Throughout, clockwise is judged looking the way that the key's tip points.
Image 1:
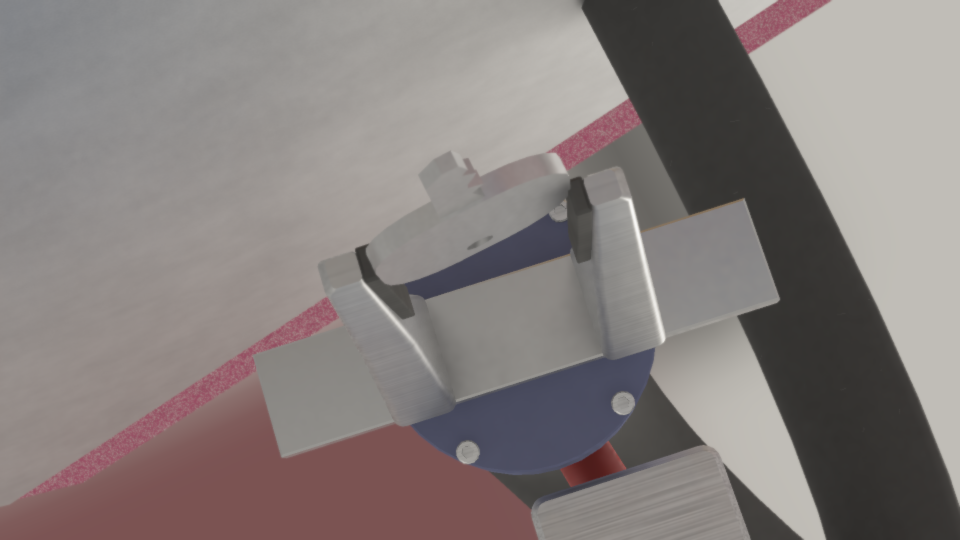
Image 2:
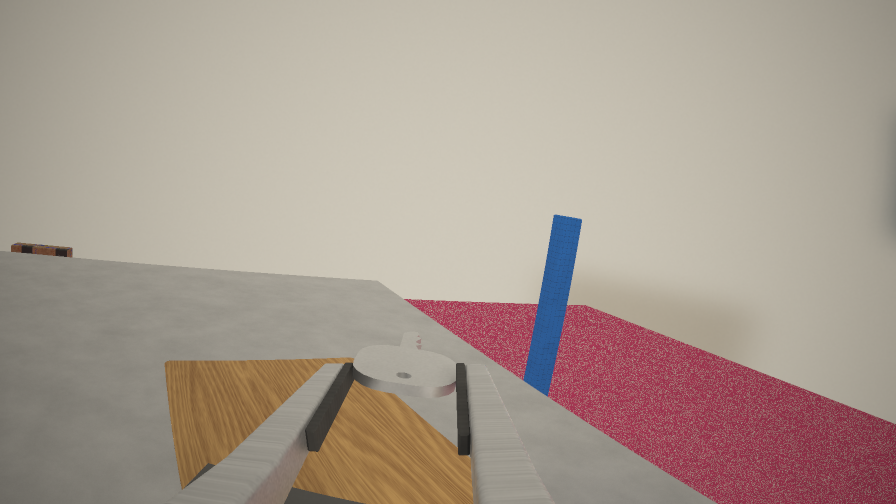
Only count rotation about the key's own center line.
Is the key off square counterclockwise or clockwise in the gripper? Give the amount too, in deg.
Clockwise, 9.2°
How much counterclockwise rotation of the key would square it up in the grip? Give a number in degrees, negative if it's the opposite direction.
9.2
